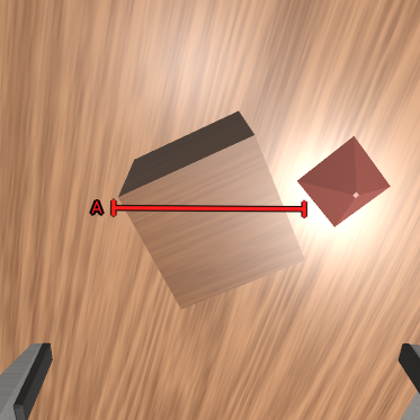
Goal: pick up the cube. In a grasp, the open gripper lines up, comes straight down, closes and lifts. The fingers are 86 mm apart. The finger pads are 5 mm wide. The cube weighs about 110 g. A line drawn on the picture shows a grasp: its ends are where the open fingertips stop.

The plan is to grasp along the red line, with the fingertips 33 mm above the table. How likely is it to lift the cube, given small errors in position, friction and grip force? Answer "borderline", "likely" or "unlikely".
likely
